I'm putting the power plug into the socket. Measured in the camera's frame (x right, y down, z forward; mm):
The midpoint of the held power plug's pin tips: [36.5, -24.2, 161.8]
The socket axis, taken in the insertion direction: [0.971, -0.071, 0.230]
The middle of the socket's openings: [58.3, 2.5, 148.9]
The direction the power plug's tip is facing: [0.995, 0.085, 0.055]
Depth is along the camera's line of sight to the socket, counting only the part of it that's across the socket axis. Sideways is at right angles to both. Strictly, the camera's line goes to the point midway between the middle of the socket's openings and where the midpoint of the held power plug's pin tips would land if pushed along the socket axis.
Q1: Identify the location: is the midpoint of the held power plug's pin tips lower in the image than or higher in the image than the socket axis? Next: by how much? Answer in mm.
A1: Higher, 27.3 mm
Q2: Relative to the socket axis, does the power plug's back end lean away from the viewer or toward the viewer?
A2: Away
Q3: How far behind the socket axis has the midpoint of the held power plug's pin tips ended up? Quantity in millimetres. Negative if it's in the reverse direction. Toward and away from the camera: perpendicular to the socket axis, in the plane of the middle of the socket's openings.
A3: 18.5
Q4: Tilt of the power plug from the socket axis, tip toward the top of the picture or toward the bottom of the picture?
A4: Down
